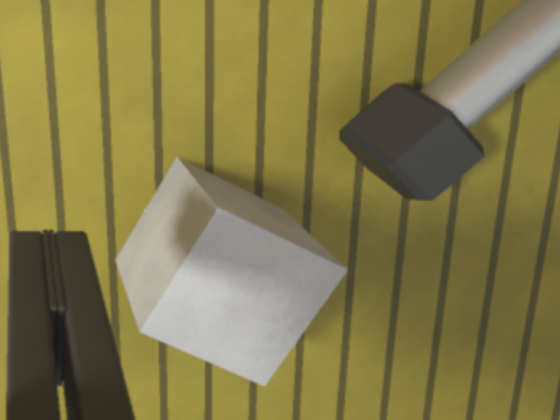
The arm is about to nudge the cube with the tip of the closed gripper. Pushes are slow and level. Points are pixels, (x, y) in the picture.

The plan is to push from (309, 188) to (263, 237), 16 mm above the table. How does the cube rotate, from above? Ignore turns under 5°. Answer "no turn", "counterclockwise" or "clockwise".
clockwise
